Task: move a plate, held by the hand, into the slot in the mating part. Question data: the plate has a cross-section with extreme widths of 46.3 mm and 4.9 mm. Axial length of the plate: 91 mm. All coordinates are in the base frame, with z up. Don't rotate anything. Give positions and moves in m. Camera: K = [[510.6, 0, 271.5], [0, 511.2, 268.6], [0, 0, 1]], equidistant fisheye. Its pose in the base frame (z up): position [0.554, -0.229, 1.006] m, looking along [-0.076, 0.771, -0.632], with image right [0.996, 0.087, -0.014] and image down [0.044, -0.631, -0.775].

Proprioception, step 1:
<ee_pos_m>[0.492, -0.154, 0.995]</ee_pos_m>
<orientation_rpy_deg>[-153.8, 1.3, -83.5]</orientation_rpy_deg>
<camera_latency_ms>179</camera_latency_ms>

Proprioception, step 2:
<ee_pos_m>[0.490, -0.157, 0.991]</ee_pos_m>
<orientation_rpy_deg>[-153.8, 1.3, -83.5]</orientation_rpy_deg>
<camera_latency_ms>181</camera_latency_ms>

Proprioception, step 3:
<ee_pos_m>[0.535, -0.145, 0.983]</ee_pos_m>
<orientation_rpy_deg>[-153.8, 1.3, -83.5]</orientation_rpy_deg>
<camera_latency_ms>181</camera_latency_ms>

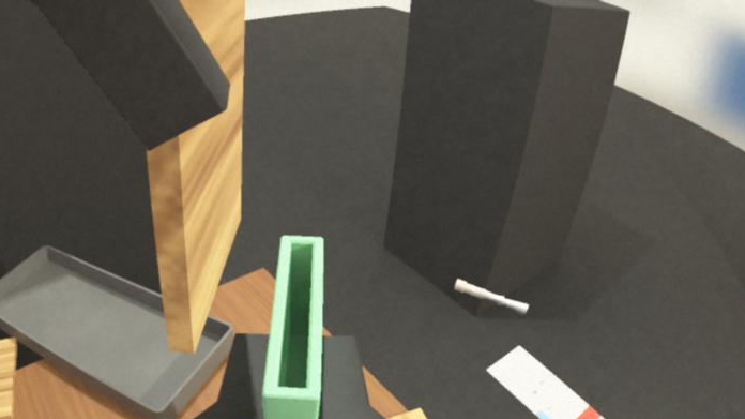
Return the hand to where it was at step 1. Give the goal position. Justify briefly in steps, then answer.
Now at [0.535, -0.145, 0.983]
Move by [-0.043, -0.009, 0.012]
x: 0.535 - 0.043 = 0.492
y: -0.145 - 0.009 = -0.154
z: 0.983 + 0.012 = 0.995
So: [0.492, -0.154, 0.995]
